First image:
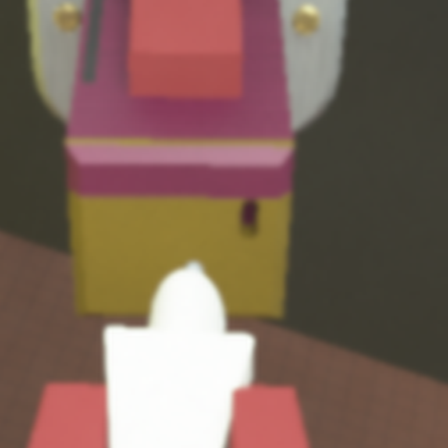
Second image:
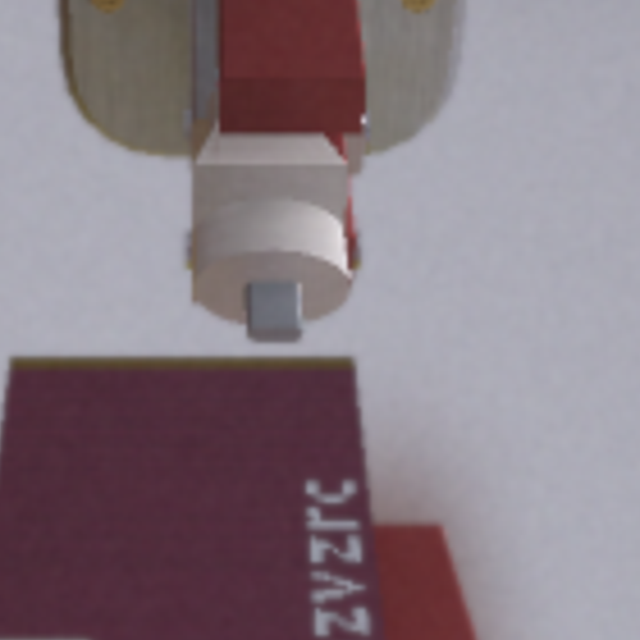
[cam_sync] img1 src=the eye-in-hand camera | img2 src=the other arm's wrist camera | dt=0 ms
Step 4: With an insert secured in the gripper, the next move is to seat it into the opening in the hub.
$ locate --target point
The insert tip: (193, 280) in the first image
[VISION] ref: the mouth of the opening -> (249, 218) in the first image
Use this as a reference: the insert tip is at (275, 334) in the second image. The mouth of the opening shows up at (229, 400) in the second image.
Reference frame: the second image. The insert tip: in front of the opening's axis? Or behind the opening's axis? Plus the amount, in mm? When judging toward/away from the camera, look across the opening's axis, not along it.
behind, 6.7 mm

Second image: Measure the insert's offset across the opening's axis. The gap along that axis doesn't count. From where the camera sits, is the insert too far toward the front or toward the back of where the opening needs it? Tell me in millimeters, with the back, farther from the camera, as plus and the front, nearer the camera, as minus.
+6.7 mm

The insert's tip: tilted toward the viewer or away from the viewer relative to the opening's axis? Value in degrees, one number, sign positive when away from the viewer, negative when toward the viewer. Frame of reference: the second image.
-4

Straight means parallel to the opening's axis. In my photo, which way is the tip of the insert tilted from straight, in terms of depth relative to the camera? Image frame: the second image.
Toward the camera

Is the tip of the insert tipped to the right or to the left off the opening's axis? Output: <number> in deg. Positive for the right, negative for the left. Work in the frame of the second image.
0
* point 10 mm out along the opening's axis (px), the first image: (251, 268)
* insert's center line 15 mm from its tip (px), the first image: (181, 371)
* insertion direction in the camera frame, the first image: [0.00, -0.70, 0.71]
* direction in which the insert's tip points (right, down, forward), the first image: [0.08, -0.70, 0.71]
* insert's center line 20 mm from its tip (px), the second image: (267, 224)
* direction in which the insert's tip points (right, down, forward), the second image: [0.00, 0.63, -0.78]
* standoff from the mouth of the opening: 18.1 mm
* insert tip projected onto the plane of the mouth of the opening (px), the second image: (283, 471)
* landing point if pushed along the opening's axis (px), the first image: (193, 188)

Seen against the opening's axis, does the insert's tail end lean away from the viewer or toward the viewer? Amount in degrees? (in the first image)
0°
